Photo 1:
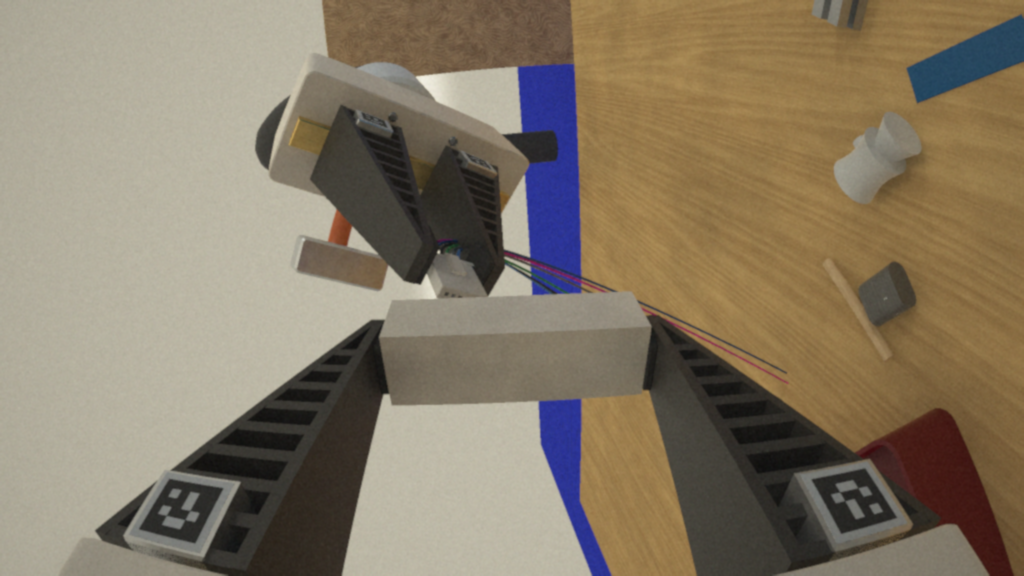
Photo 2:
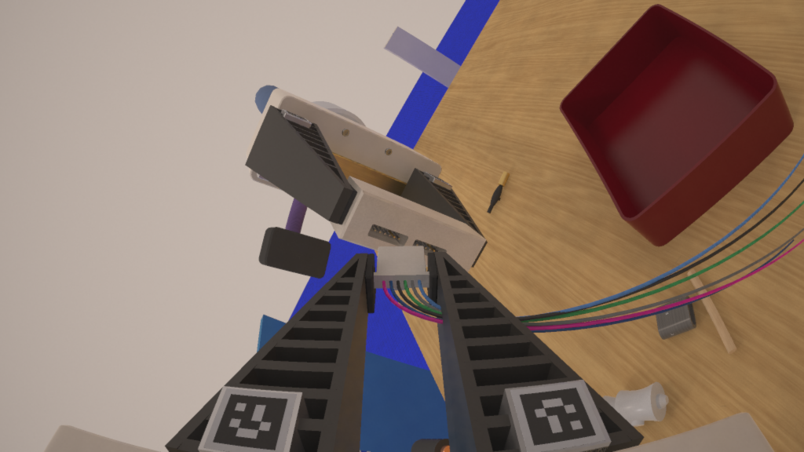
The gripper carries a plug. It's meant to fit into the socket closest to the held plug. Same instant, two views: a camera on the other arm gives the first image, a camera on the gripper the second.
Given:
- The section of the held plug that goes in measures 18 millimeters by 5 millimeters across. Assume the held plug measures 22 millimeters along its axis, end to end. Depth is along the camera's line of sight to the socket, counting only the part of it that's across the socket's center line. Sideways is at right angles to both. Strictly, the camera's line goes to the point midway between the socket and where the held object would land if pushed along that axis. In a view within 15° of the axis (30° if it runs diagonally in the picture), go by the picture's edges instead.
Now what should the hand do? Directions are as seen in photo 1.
Tilt the plug's tail end 18.9° right and 8.8° away from the camera, pivoting on its leading end. Roll it 29.7° clockwise, as seen from its tail end. Then guide it straight in.
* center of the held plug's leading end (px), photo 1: (463, 298)
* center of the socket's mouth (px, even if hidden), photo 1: (461, 321)
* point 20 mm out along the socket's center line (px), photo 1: (463, 291)
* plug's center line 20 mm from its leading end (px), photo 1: (447, 265)
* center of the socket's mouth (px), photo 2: (388, 236)
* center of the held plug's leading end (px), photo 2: (400, 251)
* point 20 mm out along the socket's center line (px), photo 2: (405, 257)
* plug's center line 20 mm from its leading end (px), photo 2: (401, 278)
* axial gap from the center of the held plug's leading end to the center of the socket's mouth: 15 mm
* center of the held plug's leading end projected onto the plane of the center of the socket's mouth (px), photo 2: (388, 236)
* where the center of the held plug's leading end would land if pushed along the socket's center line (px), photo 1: (461, 321)
